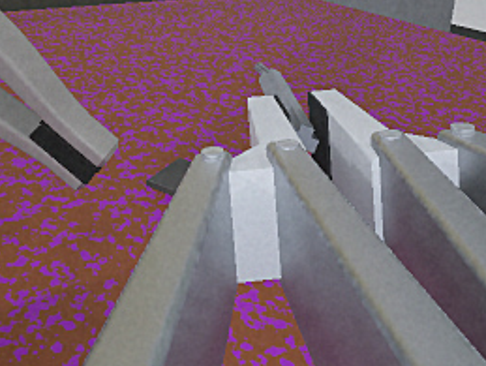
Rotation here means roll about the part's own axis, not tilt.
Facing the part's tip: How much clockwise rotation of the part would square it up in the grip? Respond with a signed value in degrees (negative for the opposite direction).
26.7
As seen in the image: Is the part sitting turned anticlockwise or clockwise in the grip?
clockwise
